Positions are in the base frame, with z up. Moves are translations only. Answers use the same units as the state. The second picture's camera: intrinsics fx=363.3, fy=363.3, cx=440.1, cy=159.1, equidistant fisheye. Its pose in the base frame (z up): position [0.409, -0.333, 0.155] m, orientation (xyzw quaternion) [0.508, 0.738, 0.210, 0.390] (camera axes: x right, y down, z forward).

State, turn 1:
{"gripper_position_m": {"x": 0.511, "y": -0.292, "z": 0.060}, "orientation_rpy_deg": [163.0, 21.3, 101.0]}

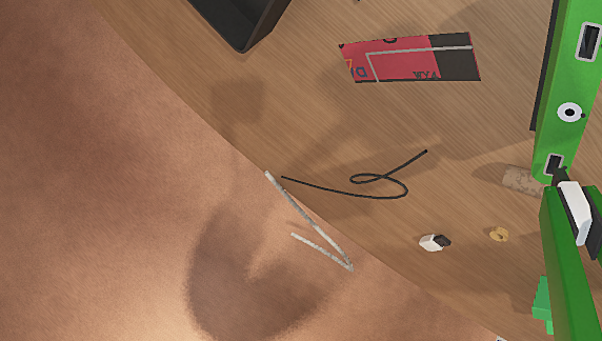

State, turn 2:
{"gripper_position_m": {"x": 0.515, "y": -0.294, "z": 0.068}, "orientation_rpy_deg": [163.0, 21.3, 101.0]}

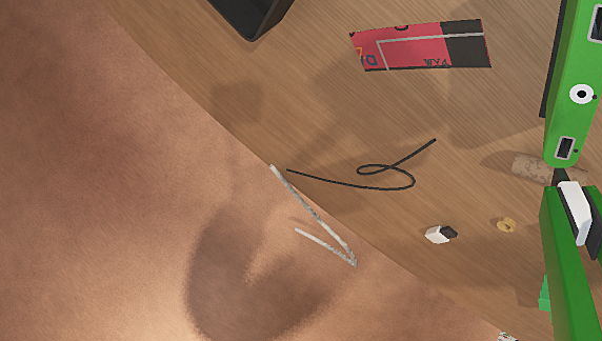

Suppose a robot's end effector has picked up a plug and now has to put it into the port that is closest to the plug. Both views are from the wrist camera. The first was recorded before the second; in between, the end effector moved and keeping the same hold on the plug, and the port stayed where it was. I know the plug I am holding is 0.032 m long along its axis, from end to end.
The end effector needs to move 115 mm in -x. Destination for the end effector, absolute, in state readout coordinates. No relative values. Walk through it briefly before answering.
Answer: Now at {"x": 0.515, "y": -0.294, "z": 0.068}
Move by {"x": -0.115, "y": 0.000, "z": 0.000}
x: 0.515 - 0.115 = 0.400
y: -0.294 + 0.000 = -0.294
z: 0.068 + 0.000 = 0.068
So: {"x": 0.400, "y": -0.294, "z": 0.068}
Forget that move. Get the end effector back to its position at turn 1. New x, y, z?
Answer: {"x": 0.511, "y": -0.292, "z": 0.060}
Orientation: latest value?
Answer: [163.0, 21.3, 101.0]
